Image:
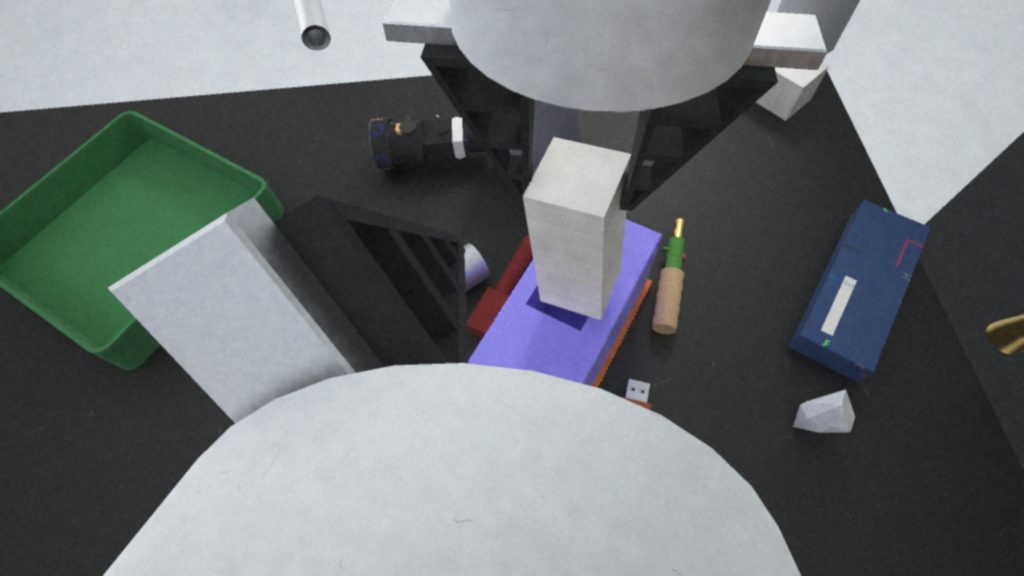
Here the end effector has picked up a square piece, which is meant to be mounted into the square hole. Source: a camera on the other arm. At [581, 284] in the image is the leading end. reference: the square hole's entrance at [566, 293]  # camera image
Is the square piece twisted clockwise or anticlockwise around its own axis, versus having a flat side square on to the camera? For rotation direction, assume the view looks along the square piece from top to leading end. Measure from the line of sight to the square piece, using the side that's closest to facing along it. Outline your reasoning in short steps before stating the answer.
Across its leading end, its midline runs from [551, 275] to [611, 293]
Square to the camera, that would run from [549, 285] to [613, 283]
So it's rolled about 22° clockwise
So: Clockwise
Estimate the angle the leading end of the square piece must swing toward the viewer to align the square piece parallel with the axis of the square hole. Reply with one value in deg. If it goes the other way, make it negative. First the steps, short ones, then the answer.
If it were straight, the square piece would be seen about 29° from end-on
It's seen about 31° from end-on
Its top leans 31 - 29 = 2° away from the viewer, so its leading end points toward the viewer
So: -2
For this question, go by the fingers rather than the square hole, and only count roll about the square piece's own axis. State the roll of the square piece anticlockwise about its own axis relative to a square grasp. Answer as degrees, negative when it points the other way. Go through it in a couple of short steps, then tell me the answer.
Across its leading end, its midline runs from [551, 275] to [611, 293]
Square in the fingers, that would run from [549, 282] to [613, 285]
So it's rolled about 17° clockwise
So: -17
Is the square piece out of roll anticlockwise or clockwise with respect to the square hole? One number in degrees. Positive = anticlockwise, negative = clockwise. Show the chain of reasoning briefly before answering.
Across its leading end, its midline runs from [551, 275] to [611, 293]
Matched to the square hole, that would run from [553, 272] to [610, 296]
So it's rolled about 6° anticlockwise
So: +6
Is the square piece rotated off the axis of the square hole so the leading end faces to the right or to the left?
Right
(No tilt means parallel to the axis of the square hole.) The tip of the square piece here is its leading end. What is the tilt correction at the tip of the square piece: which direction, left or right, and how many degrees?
Left, 5°
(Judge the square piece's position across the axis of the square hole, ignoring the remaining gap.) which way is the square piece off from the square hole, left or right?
right
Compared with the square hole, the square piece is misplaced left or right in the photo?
Right
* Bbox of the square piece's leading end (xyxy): [540, 251, 621, 320]
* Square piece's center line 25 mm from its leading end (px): [580, 255]
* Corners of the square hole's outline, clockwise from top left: [554, 257], [607, 282], [580, 331], [525, 304]
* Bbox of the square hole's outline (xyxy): [525, 257, 607, 331]
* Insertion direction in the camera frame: [0.05, 0.47, 0.88]
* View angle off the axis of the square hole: 28°
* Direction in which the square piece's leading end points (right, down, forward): [0.13, 0.50, 0.86]
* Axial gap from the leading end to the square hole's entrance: 10.8 mm
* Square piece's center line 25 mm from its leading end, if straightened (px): [584, 257]
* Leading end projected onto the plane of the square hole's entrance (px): [579, 294]
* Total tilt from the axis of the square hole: 5°
